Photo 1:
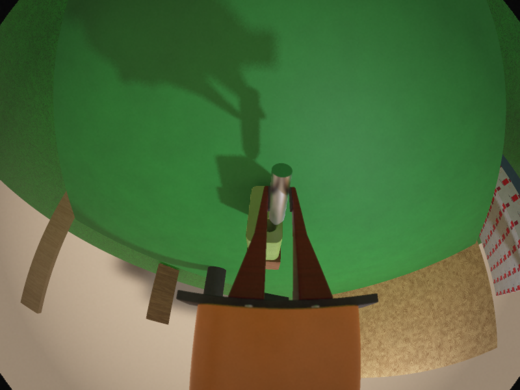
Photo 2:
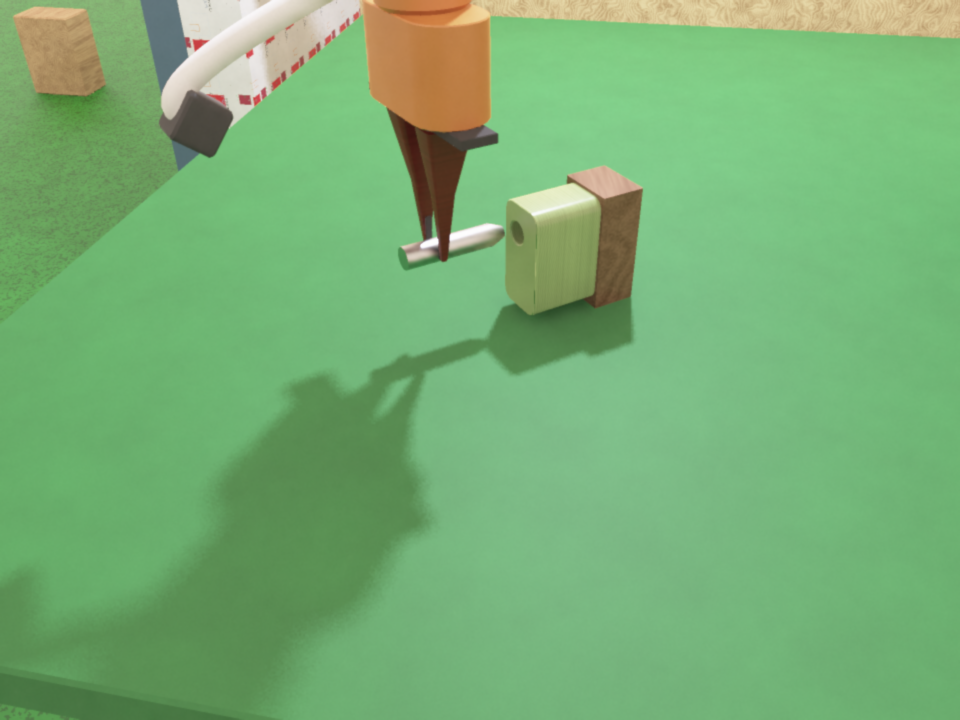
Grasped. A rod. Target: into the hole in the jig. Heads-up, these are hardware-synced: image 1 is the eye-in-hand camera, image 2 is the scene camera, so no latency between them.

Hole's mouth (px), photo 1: (269, 224)
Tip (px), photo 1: (276, 221)
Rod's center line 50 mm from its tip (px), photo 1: (279, 189)
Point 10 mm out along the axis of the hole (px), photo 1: (269, 219)
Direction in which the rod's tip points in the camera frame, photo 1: [0.00, 0.61, 0.79]
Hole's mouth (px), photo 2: (516, 233)
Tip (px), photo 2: (501, 231)
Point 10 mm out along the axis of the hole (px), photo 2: (503, 236)
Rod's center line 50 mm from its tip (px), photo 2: (433, 250)
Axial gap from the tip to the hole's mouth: 7 mm
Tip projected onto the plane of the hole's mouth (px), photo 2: (511, 229)
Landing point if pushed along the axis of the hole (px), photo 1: (275, 225)
